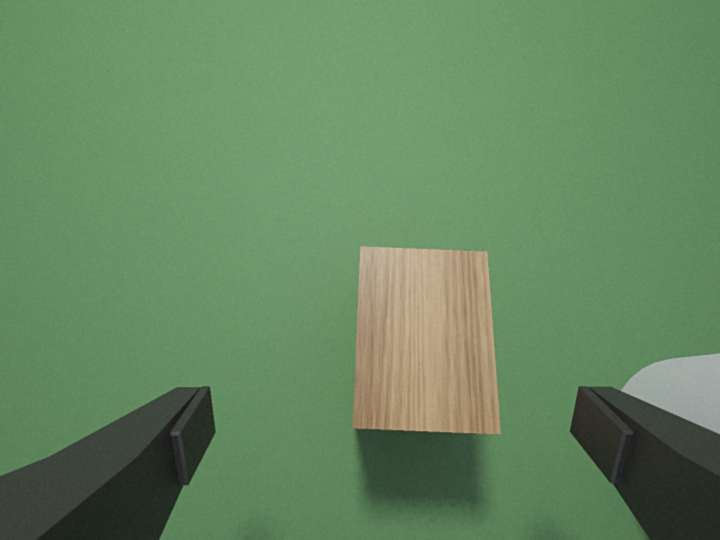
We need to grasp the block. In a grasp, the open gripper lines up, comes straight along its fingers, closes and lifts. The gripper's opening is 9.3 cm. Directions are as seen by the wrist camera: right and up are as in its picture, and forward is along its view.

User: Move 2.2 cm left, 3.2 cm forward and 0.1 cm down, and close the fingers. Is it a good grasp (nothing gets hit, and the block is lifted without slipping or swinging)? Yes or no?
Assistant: No

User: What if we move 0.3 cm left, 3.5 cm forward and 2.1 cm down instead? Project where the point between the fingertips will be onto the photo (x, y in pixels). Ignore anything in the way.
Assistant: (377, 429)

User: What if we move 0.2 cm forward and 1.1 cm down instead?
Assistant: (393, 448)

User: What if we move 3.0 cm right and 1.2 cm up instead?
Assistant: (508, 363)

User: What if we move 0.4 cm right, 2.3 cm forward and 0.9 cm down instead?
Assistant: (401, 409)
